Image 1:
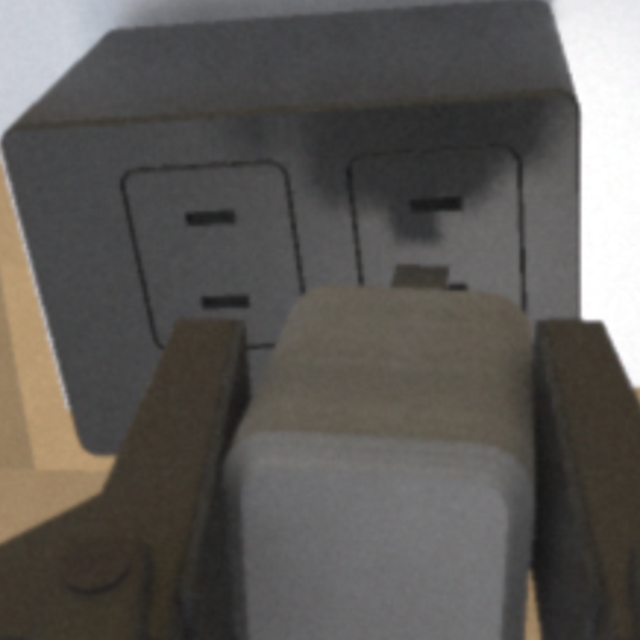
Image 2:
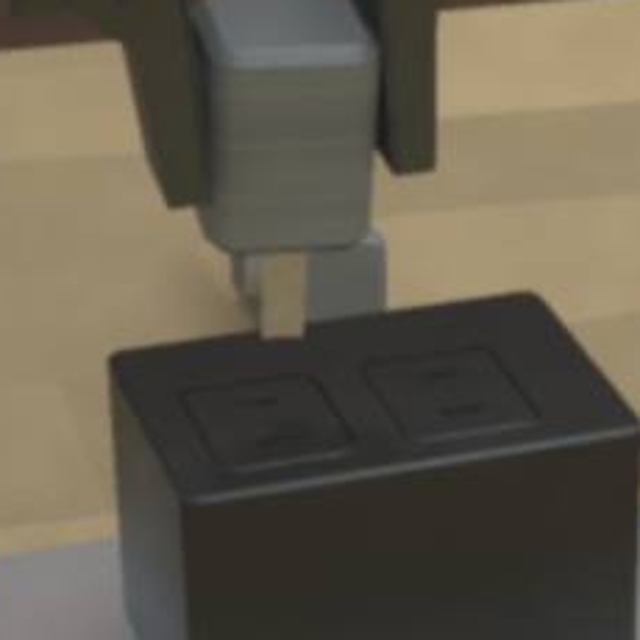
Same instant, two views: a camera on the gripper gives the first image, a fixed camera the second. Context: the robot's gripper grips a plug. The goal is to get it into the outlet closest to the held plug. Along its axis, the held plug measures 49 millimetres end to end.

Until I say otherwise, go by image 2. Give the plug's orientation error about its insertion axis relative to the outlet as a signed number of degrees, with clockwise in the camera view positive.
5°

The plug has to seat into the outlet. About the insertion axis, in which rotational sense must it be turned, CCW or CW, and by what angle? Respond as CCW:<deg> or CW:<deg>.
CCW:5

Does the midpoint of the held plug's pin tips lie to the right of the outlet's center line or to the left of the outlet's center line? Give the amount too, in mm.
2 mm right

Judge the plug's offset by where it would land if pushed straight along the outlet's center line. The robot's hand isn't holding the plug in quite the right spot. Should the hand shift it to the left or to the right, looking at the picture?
It should shift it to the left.

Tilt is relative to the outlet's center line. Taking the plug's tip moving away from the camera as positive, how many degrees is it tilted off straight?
3°

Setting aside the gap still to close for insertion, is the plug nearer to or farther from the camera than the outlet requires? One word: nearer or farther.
farther

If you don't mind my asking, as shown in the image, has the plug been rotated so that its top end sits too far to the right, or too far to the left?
Its top end sits 4° too far to the right.

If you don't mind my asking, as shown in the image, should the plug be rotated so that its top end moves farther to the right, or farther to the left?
Its top end should move 4° farther to the left.

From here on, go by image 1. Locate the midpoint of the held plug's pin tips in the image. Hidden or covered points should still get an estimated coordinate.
[422, 318]

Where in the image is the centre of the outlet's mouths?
[439, 248]

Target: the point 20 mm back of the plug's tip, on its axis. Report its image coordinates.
[406, 399]

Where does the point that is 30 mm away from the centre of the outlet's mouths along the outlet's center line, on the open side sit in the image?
[435, 366]

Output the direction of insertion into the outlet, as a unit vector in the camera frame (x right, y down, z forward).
[0.05, -0.48, 0.88]

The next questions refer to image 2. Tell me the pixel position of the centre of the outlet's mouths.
[267, 421]

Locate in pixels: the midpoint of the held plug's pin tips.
[274, 315]

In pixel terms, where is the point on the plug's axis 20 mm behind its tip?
[278, 199]

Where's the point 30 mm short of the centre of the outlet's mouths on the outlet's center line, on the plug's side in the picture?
[261, 245]

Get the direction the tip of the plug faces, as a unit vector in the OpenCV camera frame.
[-0.08, 0.80, 0.60]

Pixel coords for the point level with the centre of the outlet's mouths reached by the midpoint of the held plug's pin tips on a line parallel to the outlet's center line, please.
[277, 417]

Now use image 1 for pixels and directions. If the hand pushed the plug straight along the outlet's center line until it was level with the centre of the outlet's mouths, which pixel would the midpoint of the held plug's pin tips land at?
[425, 254]

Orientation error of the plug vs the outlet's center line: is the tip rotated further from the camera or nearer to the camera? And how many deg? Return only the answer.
4 degrees further

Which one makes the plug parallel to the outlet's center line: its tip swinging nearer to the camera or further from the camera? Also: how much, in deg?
4 degrees nearer

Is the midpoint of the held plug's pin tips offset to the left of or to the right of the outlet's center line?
Left

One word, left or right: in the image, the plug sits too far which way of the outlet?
left
